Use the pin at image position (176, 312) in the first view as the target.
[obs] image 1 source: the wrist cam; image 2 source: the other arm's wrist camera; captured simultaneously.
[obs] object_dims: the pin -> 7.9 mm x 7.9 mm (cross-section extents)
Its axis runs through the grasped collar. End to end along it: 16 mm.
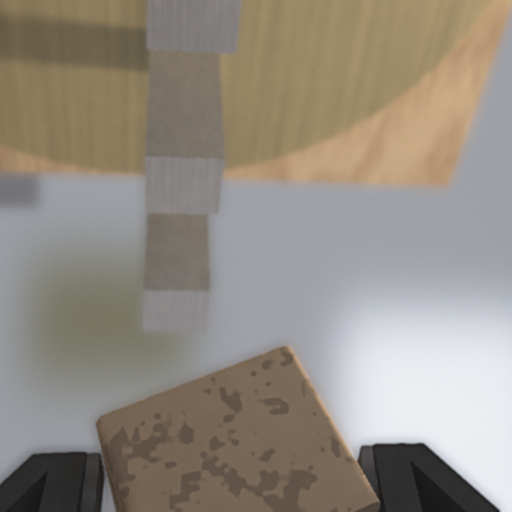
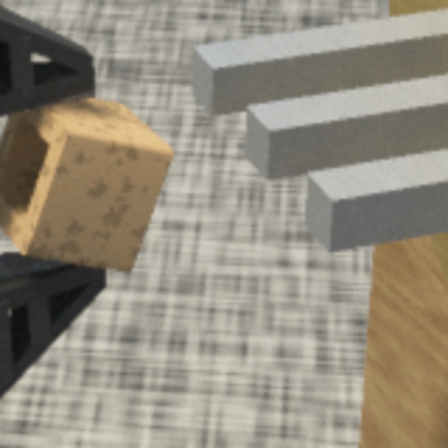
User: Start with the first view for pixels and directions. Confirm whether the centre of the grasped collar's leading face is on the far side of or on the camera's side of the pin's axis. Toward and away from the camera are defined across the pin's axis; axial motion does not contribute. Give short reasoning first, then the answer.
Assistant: The first view: leading end at (198, 428), pin at (176, 312)
The second view: leading end at (127, 187), pin at (318, 212)
Let g be the gap along the axis, d the offset away from the first view's camera, and s the offset to the right in the first view
s ≈ 2.2 mm
In the first view it looks 10.5 mm out along the axis: 0.79 g + 0.62 d - 0.01 s = 10.5
In the second view it looks 24.2 mm out along the axis: 0.92 g - 0.33 d - 0.19 s = 24.2
Solving: g = 22.5 mm, d = -11.8 mm
Answer: camera's side

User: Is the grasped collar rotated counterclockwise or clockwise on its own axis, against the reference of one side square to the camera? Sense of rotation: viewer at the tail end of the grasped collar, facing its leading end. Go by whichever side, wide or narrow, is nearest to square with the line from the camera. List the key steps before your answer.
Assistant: Across its leading end, its midline runs from (103, 466) to (285, 392)
Square to the camera, that would run from (107, 473) to (285, 384)
So it's rolled about 10° clockwise
Answer: clockwise

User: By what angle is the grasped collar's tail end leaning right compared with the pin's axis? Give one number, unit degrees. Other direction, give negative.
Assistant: 21

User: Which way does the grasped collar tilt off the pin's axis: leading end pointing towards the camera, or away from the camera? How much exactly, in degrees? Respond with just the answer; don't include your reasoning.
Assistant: towards, 2°

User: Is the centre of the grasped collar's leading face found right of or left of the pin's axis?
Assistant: right

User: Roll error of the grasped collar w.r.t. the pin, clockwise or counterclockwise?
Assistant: counterclockwise
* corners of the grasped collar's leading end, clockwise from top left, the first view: (92, 415), (290, 340), (281, 437), (113, 508)
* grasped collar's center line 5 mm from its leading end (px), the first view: (219, 475)
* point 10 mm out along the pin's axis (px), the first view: (175, 383)
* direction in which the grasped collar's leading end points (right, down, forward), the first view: [-0.44, -0.68, 0.59]
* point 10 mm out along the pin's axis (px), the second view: (248, 224)
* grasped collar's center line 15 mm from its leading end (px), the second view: (27, 168)
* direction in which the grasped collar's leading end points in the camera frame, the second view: [0.87, 0.19, 0.45]
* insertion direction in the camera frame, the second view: [0.94, -0.14, 0.30]
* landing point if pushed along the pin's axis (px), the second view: (283, 161)
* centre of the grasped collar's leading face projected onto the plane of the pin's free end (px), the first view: (195, 246)
